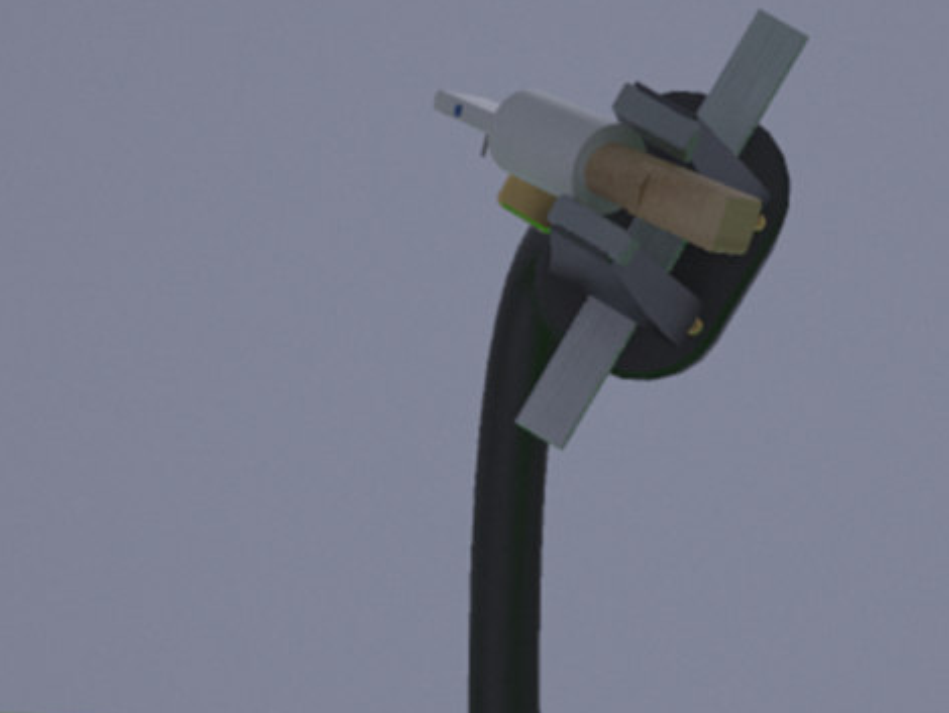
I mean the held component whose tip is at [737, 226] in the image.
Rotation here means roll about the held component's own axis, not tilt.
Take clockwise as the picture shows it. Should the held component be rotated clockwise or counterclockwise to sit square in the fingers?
clockwise
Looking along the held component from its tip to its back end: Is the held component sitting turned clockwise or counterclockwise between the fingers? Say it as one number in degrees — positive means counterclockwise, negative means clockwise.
+19
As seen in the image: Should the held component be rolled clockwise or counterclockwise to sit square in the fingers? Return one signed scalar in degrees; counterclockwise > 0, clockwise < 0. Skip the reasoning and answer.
-19
